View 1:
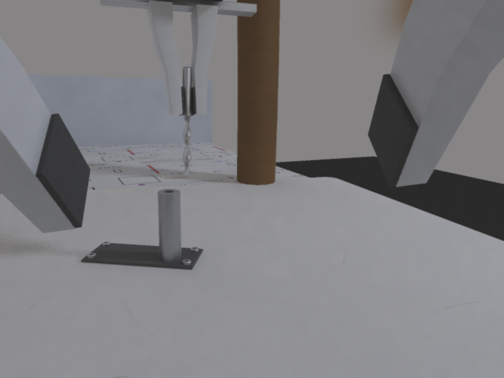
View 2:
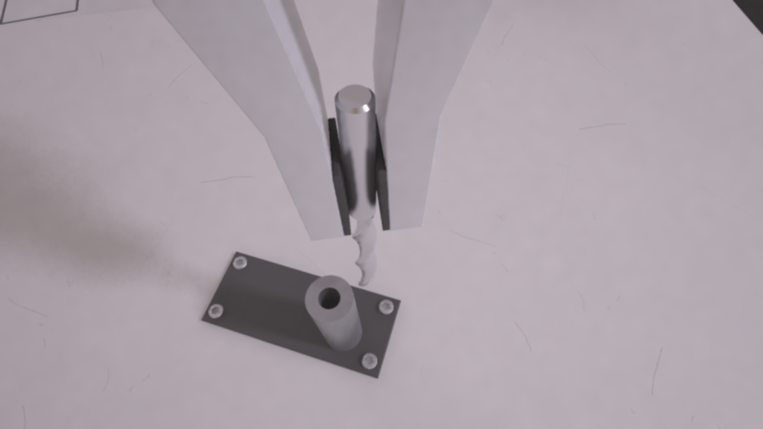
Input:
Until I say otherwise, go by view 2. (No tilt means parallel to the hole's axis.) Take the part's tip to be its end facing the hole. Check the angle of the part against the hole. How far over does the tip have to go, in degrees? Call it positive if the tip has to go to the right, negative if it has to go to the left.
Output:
+2°

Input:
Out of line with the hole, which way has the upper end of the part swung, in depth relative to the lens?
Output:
Away from the lens

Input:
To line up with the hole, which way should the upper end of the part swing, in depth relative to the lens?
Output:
Toward the lens

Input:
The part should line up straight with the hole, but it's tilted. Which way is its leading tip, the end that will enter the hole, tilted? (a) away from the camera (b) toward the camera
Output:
b

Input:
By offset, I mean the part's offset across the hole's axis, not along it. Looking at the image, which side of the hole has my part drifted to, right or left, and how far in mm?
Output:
Right, 13.2 mm

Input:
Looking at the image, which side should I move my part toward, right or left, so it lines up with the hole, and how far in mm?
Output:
Left, 13.2 mm
